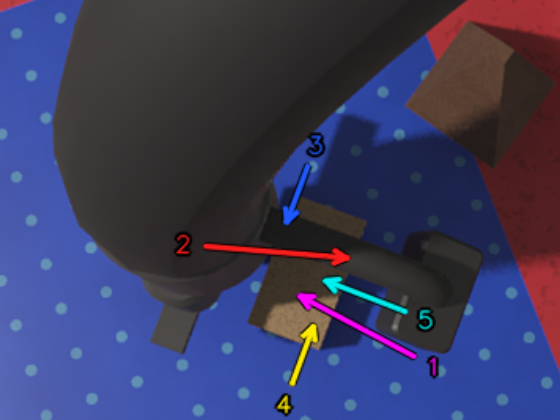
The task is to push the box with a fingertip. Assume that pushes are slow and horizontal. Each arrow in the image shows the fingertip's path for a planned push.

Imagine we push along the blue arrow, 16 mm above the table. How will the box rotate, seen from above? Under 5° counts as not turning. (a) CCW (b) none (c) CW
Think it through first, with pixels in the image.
The push goes from (307, 166) to (286, 221).
In the image, it goes mostly down.
The center of mass is at (307, 273).
The push's line passes left of the center of mass.
Pushing down, left of the center of mass, turns it counterclockwise.
Answer: a
